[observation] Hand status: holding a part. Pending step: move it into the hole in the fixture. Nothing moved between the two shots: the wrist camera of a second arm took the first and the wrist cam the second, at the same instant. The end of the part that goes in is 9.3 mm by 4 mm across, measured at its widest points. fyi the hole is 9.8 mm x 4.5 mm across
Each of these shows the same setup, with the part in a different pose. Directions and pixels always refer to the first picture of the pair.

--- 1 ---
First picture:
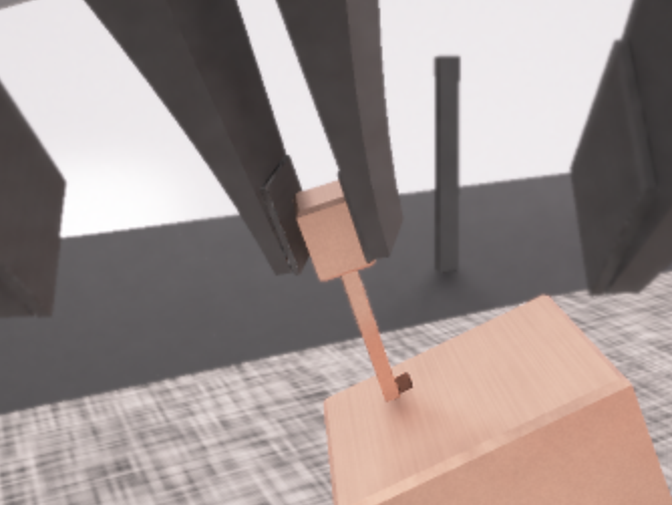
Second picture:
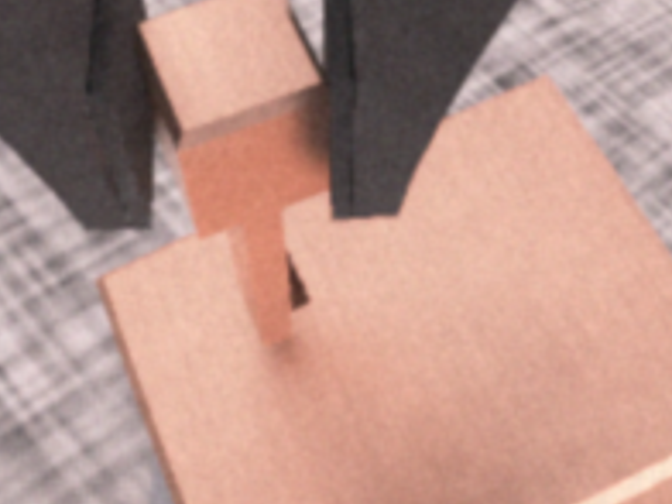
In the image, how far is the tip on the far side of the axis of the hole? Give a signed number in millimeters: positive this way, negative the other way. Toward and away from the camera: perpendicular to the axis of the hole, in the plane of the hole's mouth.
-3.8
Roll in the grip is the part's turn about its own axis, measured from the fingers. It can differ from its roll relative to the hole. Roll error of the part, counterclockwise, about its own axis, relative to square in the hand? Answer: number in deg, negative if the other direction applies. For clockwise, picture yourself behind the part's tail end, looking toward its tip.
20
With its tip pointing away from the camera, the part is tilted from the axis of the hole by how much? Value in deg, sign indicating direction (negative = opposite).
9
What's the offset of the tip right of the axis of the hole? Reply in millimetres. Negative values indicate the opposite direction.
-3.8
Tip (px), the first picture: (390, 391)
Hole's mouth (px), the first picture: (402, 382)

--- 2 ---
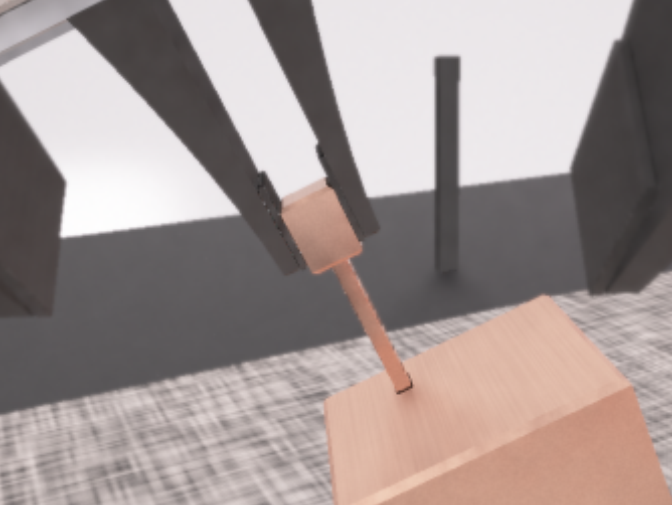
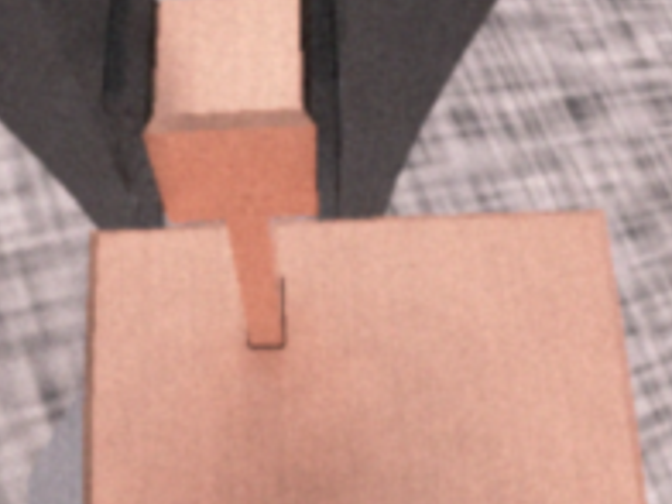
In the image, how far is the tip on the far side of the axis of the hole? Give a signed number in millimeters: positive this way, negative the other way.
0.0
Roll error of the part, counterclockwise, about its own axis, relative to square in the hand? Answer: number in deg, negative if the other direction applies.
0
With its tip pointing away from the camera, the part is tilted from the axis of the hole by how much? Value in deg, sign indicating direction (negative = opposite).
0
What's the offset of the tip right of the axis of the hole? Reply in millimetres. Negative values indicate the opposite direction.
0.0
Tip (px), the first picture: (402, 382)
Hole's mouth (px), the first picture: (402, 382)

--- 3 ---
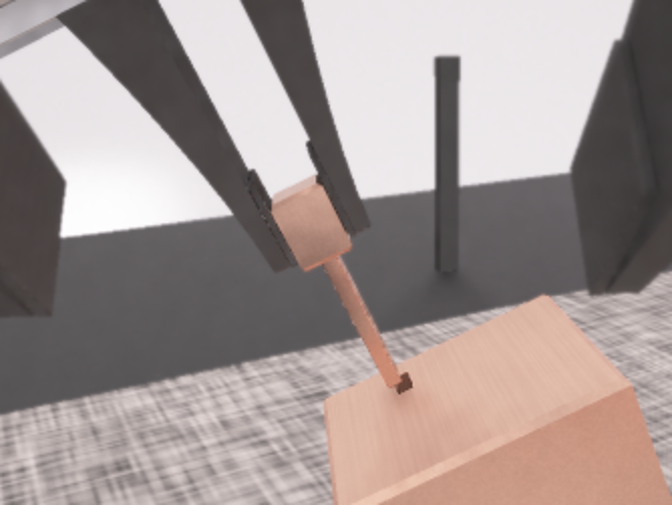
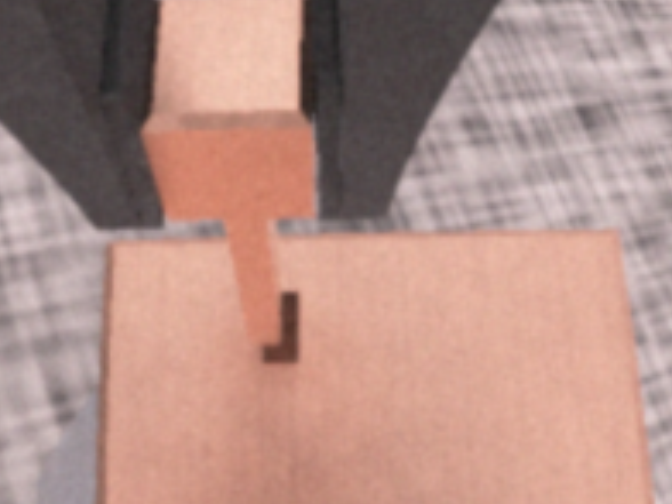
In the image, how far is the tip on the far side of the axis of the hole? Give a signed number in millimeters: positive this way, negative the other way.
1.7
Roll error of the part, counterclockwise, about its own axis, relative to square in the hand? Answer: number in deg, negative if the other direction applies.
-2
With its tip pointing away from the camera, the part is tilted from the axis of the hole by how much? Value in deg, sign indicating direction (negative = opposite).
0
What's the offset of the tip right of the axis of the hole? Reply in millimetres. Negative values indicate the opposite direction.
-1.7
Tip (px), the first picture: (393, 379)
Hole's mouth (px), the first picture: (402, 382)

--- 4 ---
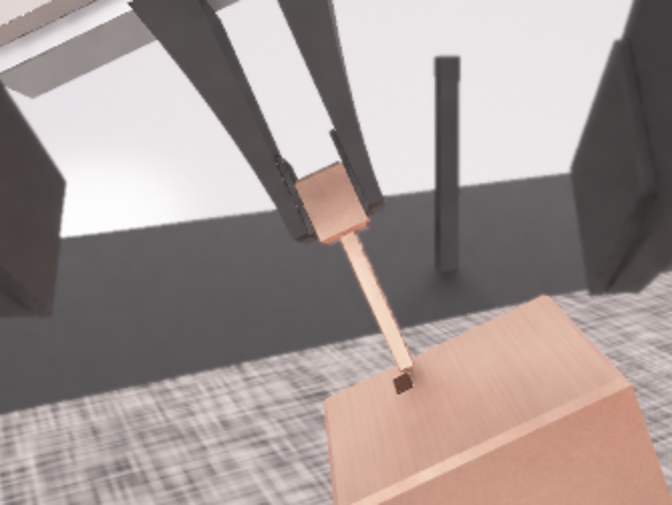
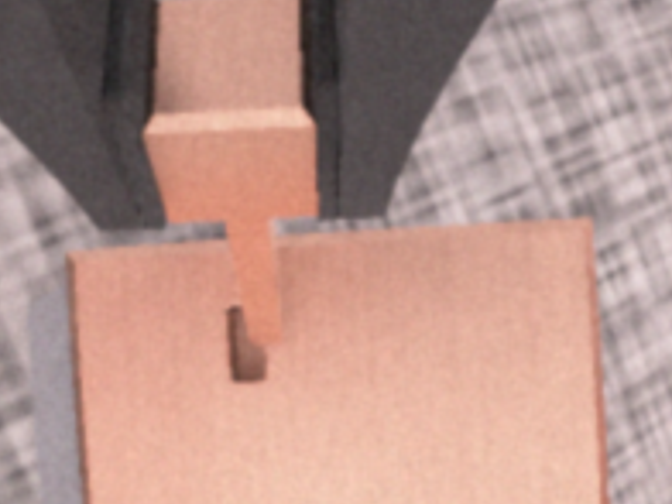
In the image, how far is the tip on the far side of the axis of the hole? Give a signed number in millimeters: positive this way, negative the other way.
3.6
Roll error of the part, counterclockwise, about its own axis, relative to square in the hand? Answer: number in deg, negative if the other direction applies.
0
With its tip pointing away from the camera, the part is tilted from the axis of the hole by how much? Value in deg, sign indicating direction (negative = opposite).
-19
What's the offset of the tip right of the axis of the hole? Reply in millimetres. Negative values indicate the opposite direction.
3.0
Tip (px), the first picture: (407, 367)
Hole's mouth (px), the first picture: (402, 382)

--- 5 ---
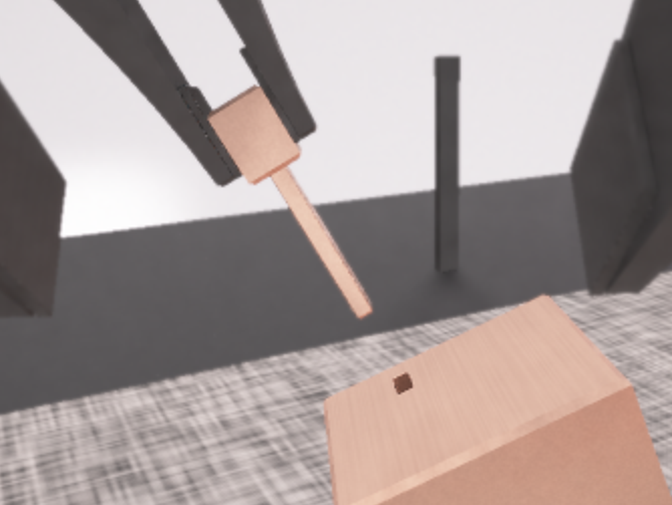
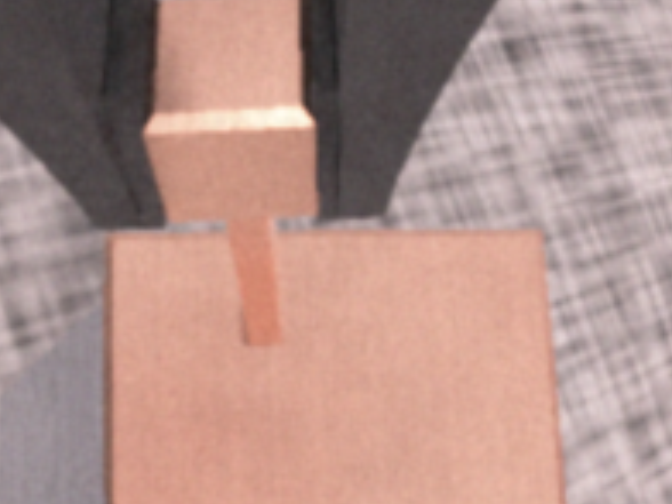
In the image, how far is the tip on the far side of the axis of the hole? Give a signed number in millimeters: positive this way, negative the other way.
-6.3
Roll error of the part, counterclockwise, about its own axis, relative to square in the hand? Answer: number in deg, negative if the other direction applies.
0
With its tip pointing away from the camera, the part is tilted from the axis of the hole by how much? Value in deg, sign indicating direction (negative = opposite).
-7
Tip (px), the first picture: (365, 311)
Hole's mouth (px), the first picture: (402, 382)

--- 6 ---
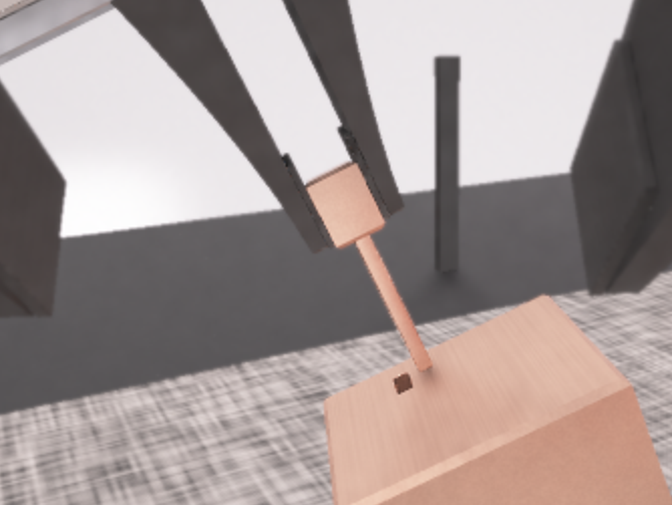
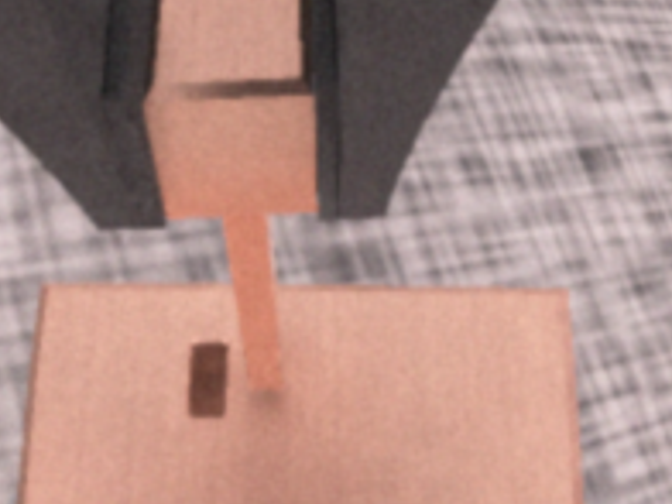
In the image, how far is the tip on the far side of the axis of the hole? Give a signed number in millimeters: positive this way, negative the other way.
2.2
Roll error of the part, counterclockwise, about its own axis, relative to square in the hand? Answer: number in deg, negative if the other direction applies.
0
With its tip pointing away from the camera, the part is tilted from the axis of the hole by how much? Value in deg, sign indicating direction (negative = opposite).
-7
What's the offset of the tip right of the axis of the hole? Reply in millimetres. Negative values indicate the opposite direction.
7.2
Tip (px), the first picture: (424, 365)
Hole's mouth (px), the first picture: (402, 382)
